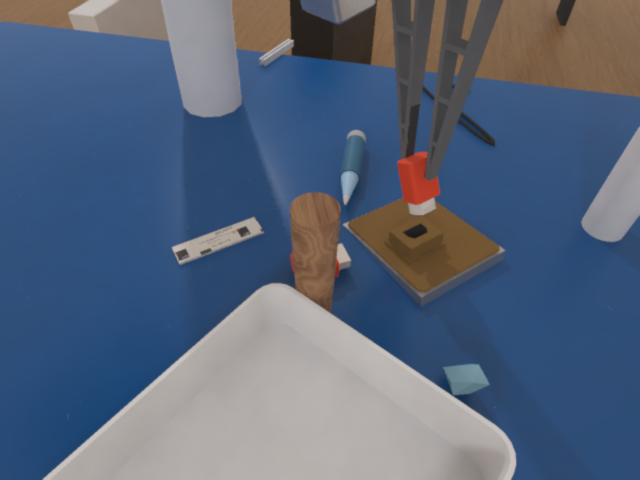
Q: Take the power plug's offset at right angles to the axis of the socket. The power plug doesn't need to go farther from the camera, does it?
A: No, it doesn't.

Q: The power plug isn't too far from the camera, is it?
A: Yes, it is.

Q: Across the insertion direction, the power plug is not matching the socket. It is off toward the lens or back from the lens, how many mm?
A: Back from the lens, 3.4 mm.

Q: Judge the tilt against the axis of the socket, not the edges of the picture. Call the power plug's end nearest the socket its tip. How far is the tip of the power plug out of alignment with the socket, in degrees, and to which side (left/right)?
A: 16.3 degrees, right

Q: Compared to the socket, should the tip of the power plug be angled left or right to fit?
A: Left.

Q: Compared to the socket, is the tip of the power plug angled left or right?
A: Right.

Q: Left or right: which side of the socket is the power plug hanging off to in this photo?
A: right

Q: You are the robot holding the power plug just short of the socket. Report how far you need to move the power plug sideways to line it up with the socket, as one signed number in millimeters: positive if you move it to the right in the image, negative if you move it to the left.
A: -3.3 mm

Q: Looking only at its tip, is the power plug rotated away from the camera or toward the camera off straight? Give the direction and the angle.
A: Toward the camera, 14.1°

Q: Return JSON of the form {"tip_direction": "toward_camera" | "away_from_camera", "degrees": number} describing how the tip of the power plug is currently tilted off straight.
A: {"tip_direction": "toward_camera", "degrees": 14.1}
